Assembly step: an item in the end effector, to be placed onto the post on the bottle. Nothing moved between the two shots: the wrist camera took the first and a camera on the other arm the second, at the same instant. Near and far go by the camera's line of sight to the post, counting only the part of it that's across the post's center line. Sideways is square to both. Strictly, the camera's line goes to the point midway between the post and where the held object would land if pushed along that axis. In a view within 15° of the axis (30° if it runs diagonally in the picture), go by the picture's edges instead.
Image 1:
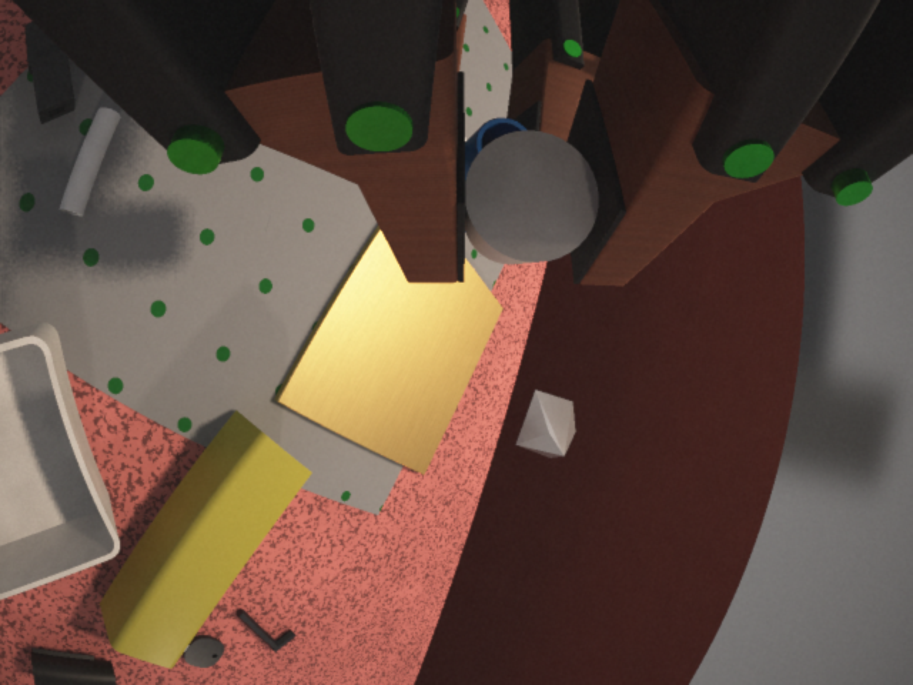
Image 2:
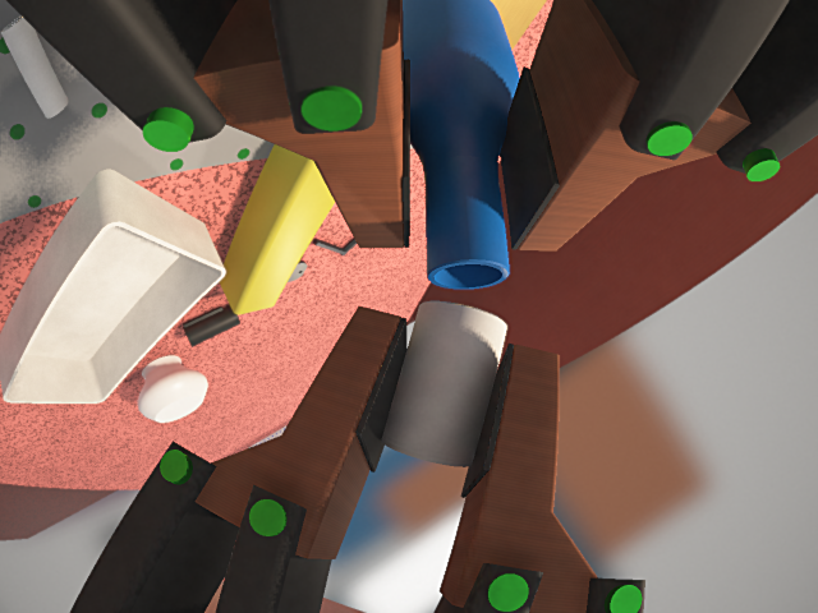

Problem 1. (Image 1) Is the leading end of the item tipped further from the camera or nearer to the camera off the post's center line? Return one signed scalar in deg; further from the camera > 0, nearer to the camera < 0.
14

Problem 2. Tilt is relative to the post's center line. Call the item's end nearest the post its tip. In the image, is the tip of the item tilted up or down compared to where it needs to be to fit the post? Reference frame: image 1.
down

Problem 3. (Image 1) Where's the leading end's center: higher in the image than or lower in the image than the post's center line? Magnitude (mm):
Lower, 12 mm

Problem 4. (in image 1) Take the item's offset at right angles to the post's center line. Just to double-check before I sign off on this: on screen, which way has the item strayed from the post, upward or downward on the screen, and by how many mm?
Downward, 12 mm

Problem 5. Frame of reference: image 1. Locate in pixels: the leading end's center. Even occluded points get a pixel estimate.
[509, 219]

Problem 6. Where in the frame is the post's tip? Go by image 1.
[506, 146]

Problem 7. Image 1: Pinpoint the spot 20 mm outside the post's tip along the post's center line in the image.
[557, 110]

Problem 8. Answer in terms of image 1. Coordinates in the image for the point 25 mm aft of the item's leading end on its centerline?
[533, 194]

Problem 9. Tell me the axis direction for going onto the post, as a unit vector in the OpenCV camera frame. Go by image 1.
[-0.26, -0.16, 0.95]

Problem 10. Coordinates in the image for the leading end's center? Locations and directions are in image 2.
[463, 316]

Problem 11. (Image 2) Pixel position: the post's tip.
[468, 277]

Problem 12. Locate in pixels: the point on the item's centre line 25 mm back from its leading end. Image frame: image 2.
[426, 452]

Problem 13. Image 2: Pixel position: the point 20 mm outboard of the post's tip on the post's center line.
[472, 418]

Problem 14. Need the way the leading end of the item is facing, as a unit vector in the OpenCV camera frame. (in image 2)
[0.27, -0.94, 0.22]

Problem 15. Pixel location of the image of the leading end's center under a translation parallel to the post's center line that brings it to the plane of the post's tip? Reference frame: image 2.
[462, 304]

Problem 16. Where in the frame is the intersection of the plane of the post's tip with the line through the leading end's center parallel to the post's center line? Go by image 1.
[504, 220]
